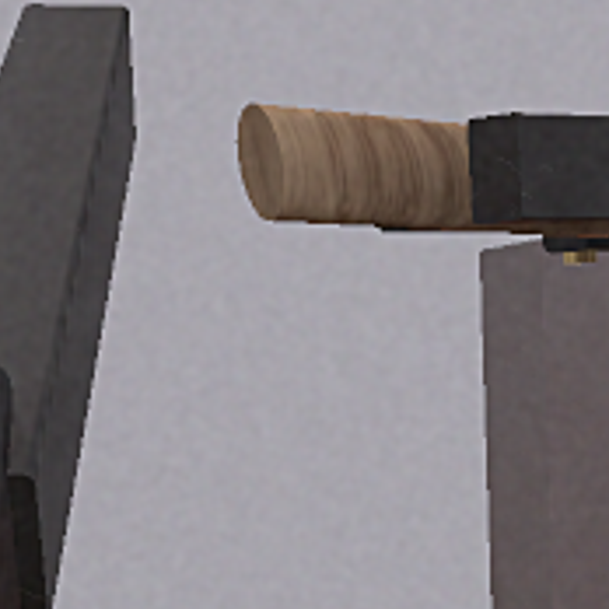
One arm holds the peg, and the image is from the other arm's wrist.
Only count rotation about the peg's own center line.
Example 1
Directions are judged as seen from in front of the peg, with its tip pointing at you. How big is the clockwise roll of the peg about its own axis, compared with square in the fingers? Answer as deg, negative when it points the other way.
-16.7

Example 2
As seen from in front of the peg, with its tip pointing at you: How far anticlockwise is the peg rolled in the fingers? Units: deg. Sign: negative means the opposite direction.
+16.7

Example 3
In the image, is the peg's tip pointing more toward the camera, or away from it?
toward
